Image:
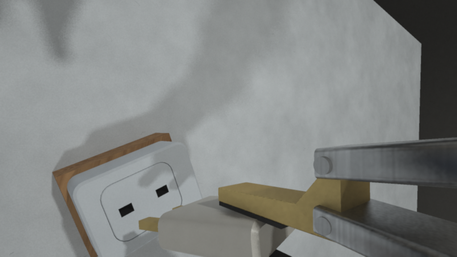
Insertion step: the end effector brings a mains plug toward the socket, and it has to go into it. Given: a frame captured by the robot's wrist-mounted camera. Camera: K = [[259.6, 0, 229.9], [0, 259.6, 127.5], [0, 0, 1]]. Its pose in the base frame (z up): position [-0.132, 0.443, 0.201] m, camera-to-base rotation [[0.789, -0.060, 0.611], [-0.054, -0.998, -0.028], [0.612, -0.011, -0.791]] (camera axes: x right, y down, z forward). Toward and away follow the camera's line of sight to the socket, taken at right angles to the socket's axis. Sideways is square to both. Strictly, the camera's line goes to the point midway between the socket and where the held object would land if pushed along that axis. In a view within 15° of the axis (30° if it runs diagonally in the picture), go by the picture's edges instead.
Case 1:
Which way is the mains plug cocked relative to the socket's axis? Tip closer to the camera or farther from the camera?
Closer
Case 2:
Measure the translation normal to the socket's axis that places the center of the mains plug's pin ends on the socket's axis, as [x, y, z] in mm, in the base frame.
[-0.3, 3.9, 0.0]
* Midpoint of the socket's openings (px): (145, 200)
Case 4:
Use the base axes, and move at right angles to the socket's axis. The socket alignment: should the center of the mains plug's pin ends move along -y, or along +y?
+y
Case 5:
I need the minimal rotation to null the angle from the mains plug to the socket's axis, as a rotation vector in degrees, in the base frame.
[4, -21, 0]
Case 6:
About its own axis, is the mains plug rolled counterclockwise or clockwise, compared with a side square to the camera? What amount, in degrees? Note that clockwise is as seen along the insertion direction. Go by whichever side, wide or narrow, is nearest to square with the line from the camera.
Counterclockwise, 20°
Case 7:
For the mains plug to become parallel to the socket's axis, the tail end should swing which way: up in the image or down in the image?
Down
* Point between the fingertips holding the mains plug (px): (233, 221)
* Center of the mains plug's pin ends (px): (160, 216)
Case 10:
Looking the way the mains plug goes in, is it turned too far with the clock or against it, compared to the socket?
With it
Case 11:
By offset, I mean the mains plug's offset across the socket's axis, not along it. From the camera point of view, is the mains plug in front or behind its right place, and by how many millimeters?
Behind, 2.8 mm
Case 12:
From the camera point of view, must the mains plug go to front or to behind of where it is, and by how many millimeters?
To front, 2.8 mm
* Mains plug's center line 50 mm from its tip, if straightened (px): (216, 252)
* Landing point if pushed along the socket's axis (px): (146, 206)
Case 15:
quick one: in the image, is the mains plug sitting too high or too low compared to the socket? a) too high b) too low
b
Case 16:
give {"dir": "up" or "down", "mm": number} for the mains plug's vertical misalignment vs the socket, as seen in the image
{"dir": "down", "mm": 2.7}
